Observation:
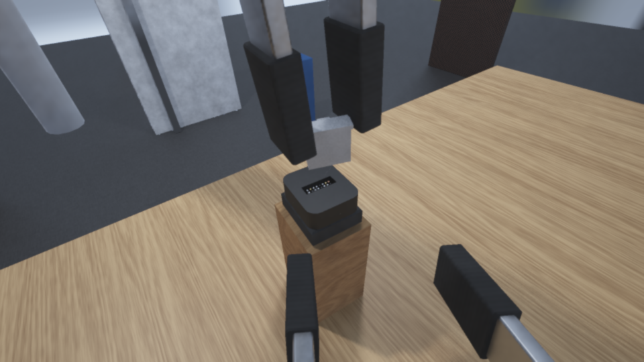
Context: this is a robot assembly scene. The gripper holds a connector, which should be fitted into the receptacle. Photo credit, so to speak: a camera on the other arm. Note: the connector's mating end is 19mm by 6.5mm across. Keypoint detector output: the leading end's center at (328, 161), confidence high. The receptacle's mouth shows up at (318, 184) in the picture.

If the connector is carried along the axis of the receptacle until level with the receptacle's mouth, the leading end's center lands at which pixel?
(329, 208)
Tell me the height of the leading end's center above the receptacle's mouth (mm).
30.2 mm
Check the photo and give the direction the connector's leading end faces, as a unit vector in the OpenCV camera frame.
[0.06, 0.65, 0.76]
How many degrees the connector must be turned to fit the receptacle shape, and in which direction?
19° counterclockwise
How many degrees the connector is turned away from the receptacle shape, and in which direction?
19° clockwise
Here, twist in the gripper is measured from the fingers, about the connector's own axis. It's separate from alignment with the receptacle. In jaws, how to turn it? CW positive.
-19°
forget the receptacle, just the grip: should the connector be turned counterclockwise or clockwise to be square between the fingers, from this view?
counterclockwise
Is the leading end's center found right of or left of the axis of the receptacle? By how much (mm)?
Right, 5.0 mm
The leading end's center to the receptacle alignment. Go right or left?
Left
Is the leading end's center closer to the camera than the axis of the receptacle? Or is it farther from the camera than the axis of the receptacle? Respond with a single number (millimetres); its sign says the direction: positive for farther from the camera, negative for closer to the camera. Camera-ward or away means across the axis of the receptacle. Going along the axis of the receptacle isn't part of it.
-18.9
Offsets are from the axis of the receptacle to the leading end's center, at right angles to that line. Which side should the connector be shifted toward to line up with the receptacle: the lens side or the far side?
the far side
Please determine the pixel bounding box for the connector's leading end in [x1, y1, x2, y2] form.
[306, 152, 350, 170]
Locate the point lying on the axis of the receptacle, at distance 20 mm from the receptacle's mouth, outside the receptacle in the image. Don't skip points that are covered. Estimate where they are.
(317, 155)
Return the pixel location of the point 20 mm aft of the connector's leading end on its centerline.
(325, 125)
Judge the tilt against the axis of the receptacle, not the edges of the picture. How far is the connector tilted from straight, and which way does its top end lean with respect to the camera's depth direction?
10 degrees, top end toward the camera
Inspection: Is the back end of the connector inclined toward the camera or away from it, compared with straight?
The back end is inclined 10° toward the camera.
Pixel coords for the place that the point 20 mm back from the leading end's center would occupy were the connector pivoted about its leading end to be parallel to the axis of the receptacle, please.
(327, 120)
